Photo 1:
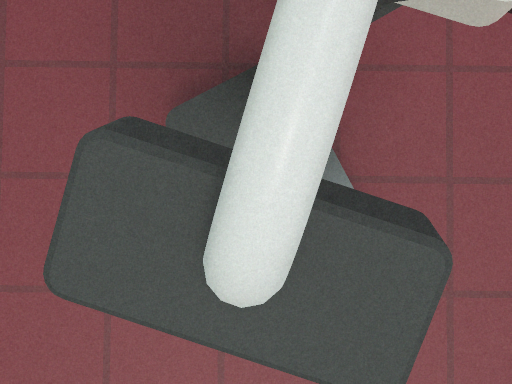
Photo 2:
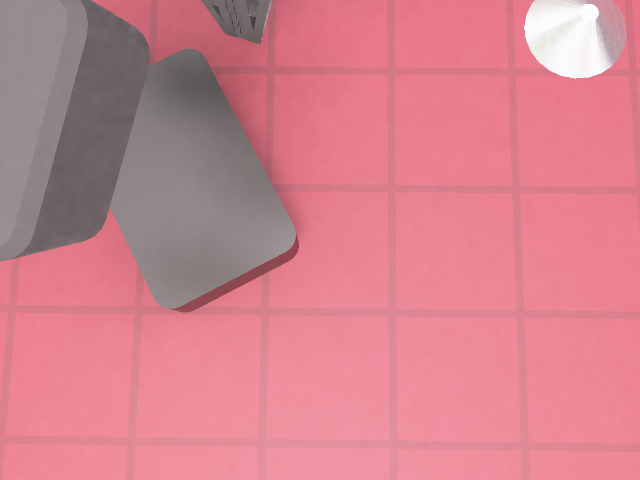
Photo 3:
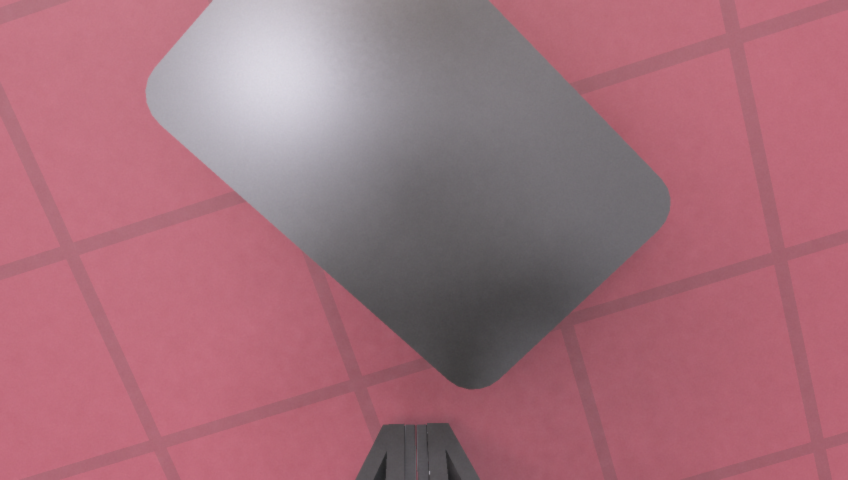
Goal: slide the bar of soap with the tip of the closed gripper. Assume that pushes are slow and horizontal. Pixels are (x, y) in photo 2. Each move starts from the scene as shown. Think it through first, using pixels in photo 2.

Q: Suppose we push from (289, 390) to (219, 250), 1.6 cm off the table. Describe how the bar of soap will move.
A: Center of mass: (187, 183)
The line of the push goes through the center of mass.
That leaves almost no lever to turn it.
Answer: It slides along with almost no turn.

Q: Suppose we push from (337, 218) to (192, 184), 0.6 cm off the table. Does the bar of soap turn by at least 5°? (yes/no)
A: Center of mass: (187, 183)
Looking along the push, its line passes 0.1 cm right of the center of mass.
The fingertip meets that side 41° from head-on, so it slides along it, and the force ends up left of the center of mass.
That turns it clockwise.
Answer: yes

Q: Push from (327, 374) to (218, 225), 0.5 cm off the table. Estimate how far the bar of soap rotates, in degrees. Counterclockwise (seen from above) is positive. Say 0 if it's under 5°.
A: Center of mass: (187, 183)
The line of the push goes through the center of mass.
That leaves almost no lever to turn it.
Answer: 0
